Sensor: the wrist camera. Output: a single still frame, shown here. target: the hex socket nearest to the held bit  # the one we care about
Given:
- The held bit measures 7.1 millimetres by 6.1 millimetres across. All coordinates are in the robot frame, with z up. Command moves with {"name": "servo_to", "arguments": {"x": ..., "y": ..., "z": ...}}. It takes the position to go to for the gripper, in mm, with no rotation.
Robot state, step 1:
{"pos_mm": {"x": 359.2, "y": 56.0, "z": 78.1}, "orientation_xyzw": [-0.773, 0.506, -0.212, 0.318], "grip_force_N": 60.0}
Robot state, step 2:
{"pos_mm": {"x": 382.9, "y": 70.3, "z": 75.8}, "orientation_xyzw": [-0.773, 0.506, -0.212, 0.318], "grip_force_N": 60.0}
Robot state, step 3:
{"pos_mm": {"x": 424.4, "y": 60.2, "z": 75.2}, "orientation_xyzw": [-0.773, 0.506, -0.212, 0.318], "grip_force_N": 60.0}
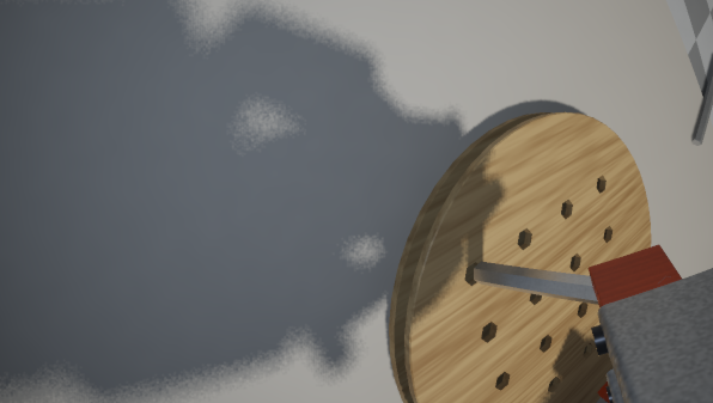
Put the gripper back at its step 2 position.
{"name": "servo_to", "arguments": {"x": 382.9, "y": 70.3, "z": 75.8}}
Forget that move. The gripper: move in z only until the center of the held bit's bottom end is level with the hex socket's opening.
{"name": "servo_to", "arguments": {"x": 424.4, "y": 60.2, "z": 73.2}}
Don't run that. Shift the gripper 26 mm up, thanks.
{"name": "servo_to", "arguments": {"x": 424.4, "y": 60.2, "z": 101.2}}
